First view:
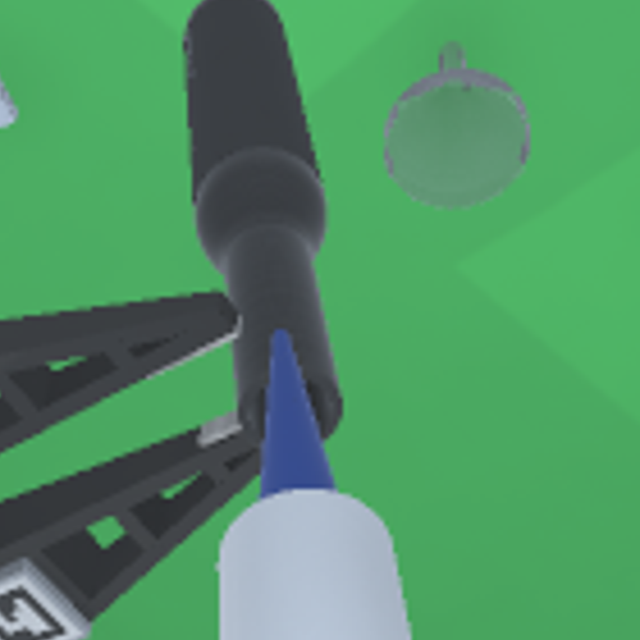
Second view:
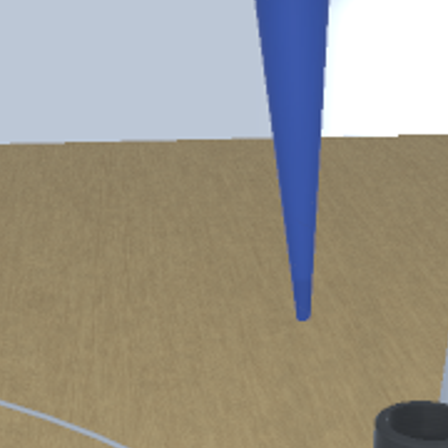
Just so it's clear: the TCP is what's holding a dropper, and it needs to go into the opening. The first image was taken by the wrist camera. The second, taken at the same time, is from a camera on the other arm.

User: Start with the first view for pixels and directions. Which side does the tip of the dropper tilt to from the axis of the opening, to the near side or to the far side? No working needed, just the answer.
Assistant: far side

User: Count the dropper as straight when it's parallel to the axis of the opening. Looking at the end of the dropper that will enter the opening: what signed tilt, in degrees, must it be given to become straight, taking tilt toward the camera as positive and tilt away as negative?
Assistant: 2°
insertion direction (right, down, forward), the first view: [0.01, -0.60, 0.80]
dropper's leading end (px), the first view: (280,336)
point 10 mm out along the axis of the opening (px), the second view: (433,346)
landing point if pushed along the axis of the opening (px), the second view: (303,395)

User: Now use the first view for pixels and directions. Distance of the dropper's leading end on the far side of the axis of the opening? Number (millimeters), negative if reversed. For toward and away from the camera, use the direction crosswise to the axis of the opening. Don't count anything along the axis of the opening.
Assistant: -18
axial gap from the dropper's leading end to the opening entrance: 11 mm

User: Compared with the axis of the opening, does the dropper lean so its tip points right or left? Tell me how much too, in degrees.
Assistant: 1° right
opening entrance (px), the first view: (290,413)
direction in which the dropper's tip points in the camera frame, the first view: [0.03, -0.58, 0.82]
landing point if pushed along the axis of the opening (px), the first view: (273,290)
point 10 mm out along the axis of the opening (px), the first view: (297,458)
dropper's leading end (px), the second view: (303,318)
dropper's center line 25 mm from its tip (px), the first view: (294,458)
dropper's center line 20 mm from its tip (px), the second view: (297,159)
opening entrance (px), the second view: (427,421)
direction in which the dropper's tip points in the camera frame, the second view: [0.04, 0.92, 0.38]

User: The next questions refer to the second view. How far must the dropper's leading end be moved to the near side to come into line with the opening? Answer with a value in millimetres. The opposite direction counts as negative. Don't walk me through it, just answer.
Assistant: 7

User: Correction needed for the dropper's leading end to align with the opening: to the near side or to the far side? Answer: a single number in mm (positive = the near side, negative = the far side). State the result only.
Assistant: 7
